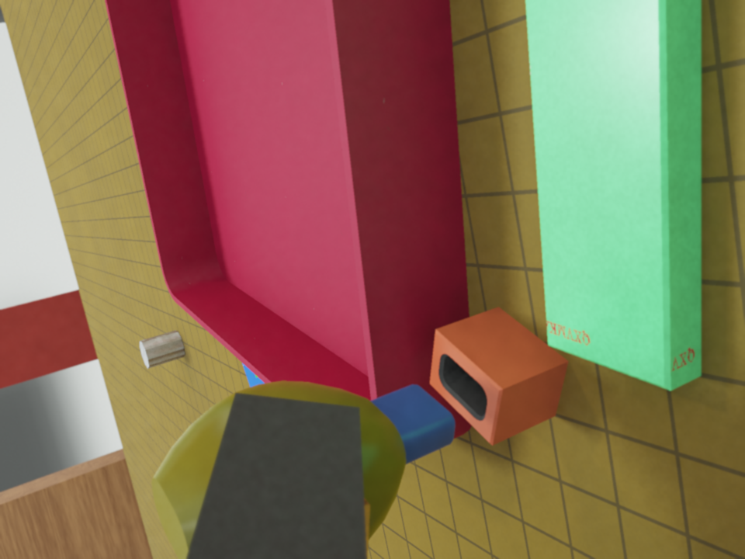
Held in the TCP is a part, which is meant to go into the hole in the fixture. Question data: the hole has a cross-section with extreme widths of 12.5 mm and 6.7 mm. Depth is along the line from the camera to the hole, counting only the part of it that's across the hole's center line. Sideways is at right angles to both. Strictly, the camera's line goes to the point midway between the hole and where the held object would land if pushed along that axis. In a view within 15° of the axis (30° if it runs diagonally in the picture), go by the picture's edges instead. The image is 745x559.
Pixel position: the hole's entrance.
[461, 386]

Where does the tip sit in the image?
[432, 412]

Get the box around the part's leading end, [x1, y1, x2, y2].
[411, 381, 456, 446]

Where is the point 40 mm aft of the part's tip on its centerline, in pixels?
[211, 506]

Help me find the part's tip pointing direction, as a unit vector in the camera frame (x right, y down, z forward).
[0.83, -0.24, 0.50]

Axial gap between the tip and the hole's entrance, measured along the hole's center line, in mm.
9 mm

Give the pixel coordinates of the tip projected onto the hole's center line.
[422, 402]

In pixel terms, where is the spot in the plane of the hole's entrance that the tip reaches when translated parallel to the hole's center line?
[472, 396]

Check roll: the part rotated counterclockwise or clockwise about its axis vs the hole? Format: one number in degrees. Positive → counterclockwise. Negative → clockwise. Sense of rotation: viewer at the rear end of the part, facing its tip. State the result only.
4

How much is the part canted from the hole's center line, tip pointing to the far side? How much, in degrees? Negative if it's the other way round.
3

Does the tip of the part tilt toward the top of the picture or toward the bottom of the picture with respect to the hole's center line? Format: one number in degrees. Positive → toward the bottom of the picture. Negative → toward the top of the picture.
0

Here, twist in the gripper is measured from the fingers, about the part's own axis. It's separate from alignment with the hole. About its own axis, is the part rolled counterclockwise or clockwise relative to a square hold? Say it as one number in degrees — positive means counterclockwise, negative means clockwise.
13

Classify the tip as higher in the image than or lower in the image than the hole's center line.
lower

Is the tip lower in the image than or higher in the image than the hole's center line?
lower
